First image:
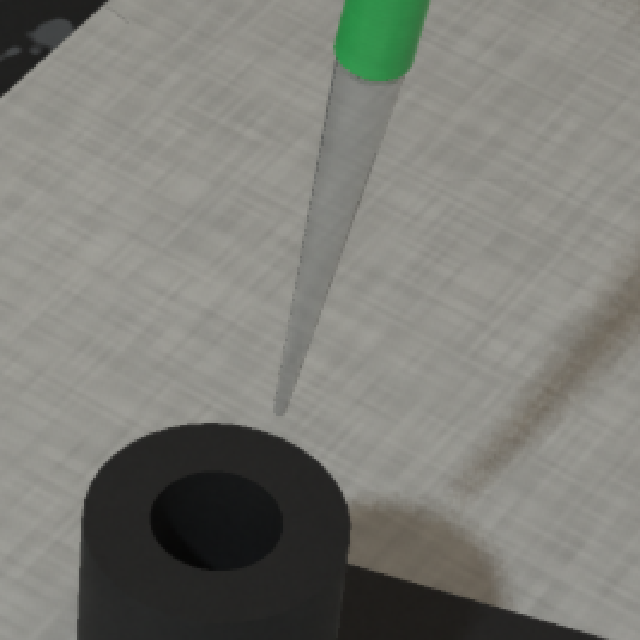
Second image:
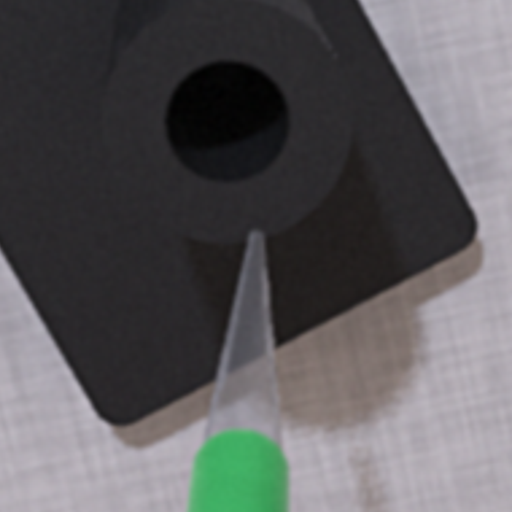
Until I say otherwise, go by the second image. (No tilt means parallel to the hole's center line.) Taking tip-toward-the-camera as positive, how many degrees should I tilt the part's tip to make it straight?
-3 degrees
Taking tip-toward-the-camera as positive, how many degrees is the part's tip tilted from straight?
3 degrees
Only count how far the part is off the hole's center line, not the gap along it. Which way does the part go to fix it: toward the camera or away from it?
Toward the camera, 10.5 mm.
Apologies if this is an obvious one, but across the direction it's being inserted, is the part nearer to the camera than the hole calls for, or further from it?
further
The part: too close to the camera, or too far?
Too far
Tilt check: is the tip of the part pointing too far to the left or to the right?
right
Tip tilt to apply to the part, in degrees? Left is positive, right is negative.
+5°
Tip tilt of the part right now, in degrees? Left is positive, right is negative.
-5°
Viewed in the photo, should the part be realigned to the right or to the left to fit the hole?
Left
